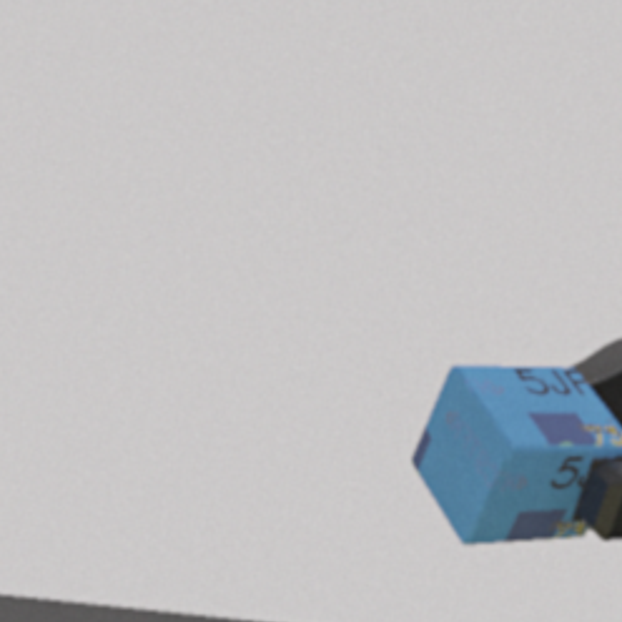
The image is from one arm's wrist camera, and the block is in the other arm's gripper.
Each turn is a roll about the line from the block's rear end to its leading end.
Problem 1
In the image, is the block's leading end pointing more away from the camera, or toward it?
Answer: toward
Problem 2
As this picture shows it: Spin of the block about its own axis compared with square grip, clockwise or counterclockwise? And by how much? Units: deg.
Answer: clockwise, 12 degrees
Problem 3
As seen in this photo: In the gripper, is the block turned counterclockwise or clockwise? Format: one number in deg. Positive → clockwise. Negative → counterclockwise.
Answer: 12
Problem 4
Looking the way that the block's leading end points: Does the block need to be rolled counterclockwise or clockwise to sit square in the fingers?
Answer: clockwise
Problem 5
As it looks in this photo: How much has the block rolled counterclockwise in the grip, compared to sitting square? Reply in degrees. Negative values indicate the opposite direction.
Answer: -12
